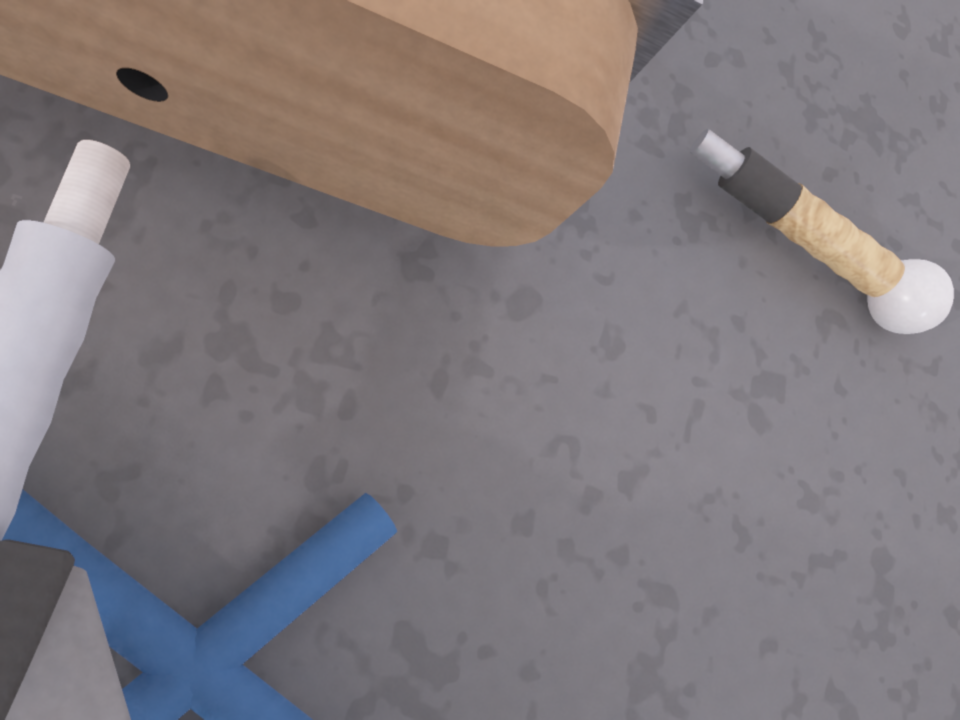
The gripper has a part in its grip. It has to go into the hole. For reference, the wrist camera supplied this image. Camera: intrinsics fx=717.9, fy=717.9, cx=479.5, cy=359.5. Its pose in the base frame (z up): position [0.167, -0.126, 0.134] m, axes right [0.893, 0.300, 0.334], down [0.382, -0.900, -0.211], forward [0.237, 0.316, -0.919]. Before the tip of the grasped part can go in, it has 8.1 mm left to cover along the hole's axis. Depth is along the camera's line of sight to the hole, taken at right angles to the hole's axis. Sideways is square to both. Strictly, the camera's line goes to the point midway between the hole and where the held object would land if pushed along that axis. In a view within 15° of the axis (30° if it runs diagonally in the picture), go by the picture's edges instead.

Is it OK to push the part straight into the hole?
No. Shift the part 0.6 mm right. Then slide it straight in.
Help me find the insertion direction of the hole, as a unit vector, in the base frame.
[-0.10, 1.00, 0.00]
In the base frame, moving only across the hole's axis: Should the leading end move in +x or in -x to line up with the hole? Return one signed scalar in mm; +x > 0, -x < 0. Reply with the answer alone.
0.6
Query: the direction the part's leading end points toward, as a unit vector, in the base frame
[-0.10, 0.99, 0.02]
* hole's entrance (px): (142, 85)
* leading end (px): (104, 153)
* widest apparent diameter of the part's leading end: 57 px
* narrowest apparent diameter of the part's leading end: 18 px
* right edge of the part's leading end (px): (130, 165)
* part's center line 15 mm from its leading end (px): (42, 302)
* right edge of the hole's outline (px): (167, 98)
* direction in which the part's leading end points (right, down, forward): [0.22, -0.94, 0.27]
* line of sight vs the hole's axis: 62°
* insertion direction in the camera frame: [0.21, -0.93, 0.29]
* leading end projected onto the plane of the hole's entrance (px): (136, 82)
